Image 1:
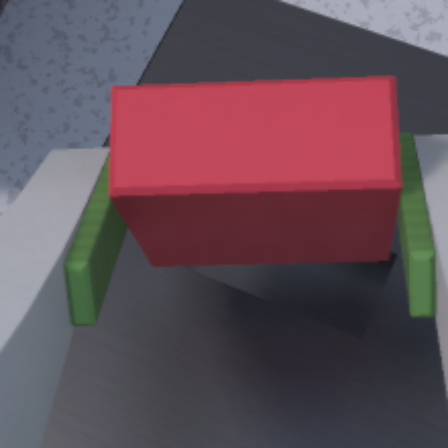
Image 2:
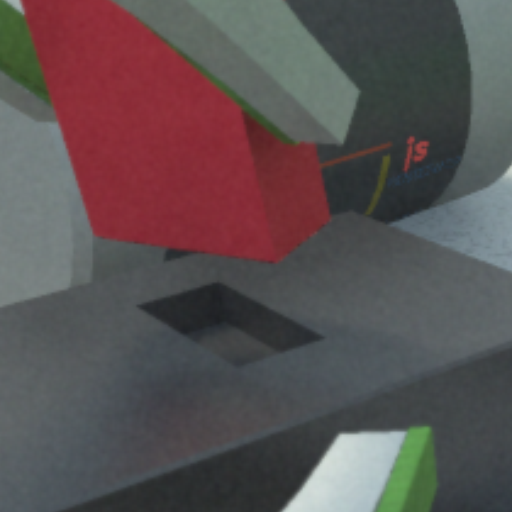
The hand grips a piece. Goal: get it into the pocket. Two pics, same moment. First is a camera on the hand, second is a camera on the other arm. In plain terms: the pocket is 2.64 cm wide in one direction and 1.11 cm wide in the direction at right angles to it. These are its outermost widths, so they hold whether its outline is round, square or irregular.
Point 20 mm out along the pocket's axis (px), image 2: x=199, y=151
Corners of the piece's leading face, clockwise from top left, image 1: x=160, y=182, x=378, y=176, x=382, y=256, x=159, y=262
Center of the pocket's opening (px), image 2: x=226, y=321

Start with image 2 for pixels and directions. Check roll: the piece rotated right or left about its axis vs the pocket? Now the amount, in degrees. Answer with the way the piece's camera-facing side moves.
25° right
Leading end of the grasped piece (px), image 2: x=212, y=232

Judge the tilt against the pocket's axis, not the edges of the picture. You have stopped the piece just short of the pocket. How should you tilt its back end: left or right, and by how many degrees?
Right, 5°

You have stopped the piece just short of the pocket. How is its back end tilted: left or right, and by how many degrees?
Left, 5°

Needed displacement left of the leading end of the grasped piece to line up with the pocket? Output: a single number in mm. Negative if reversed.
0.0

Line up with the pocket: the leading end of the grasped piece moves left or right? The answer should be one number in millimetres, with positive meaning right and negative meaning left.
0.0
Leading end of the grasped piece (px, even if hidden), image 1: x=269, y=218
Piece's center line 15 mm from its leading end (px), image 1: x=261, y=179
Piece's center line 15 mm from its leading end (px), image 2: x=179, y=105

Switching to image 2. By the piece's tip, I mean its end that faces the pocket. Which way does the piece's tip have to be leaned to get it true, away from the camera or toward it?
Toward

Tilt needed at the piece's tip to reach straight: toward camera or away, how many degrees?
Toward, 7°
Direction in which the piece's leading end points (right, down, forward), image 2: [0.11, 0.83, 0.54]
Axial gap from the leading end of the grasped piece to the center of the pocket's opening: 10.8 mm
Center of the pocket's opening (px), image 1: x=275, y=254
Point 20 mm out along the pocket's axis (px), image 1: x=263, y=183
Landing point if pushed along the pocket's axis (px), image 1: x=275, y=254
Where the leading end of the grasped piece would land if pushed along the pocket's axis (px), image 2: x=226, y=321

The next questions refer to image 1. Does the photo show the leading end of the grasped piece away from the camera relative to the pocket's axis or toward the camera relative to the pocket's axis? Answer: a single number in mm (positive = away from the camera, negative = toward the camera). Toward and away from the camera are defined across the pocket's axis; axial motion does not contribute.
0.0
